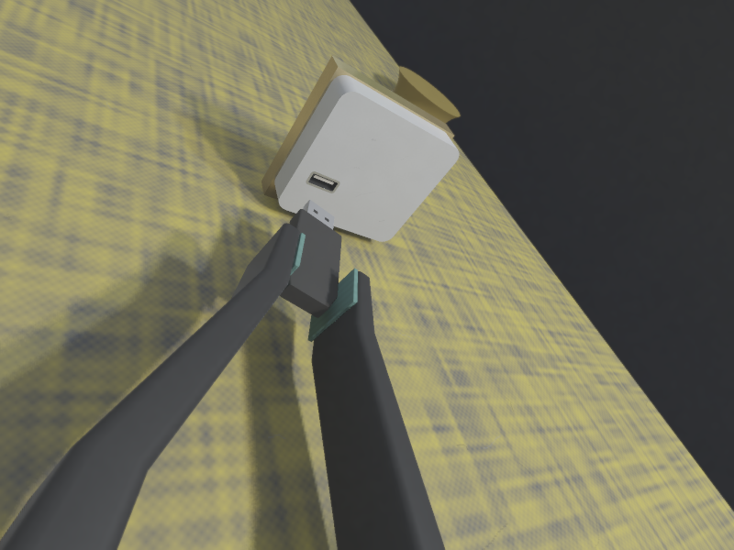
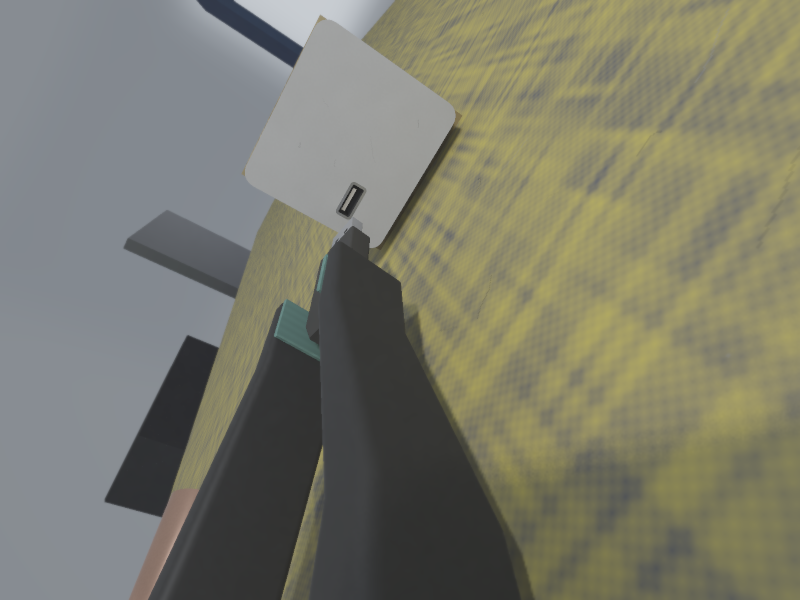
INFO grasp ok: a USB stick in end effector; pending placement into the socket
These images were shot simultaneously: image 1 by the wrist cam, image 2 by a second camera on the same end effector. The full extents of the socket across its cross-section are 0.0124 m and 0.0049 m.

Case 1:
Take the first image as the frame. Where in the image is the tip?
(319, 211)
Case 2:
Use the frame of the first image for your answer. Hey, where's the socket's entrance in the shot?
(323, 182)
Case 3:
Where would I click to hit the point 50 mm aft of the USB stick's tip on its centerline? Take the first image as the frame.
(305, 297)
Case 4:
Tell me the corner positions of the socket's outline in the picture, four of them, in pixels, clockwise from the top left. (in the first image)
(313, 173), (338, 183), (332, 191), (307, 182)
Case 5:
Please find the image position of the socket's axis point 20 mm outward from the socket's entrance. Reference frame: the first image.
(333, 212)
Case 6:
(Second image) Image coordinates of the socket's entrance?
(351, 201)
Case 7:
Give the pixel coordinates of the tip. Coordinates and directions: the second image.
(347, 231)
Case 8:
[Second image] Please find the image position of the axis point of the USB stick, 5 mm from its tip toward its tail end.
(346, 238)
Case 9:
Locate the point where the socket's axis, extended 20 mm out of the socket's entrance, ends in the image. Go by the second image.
(355, 212)
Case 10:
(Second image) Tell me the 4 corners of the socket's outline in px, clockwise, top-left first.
(353, 184), (364, 190), (348, 217), (337, 211)
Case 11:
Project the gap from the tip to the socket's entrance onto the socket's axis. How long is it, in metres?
0.022 m
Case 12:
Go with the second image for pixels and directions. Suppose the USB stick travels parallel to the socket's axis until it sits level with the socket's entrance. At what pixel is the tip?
(343, 216)
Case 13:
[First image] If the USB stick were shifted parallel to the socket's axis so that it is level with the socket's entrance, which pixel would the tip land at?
(308, 178)
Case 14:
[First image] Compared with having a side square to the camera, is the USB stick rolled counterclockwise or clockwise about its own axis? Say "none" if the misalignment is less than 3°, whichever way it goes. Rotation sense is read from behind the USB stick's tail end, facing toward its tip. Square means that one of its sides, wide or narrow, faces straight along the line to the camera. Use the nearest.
Clockwise
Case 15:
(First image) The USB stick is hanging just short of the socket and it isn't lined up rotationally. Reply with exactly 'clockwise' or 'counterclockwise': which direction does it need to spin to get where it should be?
counterclockwise
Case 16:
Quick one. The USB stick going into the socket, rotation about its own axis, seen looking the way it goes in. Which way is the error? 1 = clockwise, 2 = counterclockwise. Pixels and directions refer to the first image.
1
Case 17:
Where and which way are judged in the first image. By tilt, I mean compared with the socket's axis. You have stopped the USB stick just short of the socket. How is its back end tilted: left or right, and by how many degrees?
Left, 13°
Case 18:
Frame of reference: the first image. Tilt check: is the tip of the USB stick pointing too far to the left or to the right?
right
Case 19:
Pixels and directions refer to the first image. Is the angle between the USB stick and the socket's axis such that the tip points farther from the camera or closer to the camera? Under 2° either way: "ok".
Farther
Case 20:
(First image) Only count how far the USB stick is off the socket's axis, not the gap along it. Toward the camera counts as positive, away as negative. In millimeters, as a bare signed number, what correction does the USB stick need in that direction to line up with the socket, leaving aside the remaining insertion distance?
-4
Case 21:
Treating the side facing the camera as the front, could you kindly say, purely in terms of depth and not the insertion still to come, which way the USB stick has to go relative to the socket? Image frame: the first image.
Toward the back
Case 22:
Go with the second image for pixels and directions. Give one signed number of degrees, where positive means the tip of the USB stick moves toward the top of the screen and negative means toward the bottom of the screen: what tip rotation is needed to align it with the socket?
-15
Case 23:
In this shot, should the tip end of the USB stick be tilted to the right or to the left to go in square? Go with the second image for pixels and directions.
It should be tilted to the left.
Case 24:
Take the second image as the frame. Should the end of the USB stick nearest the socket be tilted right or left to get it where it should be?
left
